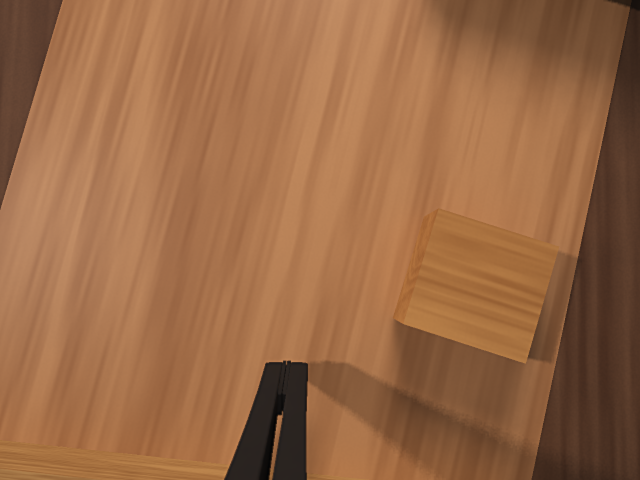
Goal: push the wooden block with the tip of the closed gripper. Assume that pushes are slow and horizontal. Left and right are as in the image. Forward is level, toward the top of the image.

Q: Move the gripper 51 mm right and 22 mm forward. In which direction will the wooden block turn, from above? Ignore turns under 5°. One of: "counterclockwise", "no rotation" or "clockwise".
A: no rotation

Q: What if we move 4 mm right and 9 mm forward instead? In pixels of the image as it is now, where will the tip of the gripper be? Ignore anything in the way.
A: [301, 342]

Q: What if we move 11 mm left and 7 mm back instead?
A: [251, 391]

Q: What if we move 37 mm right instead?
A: [402, 370]

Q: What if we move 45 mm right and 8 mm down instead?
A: [423, 365]
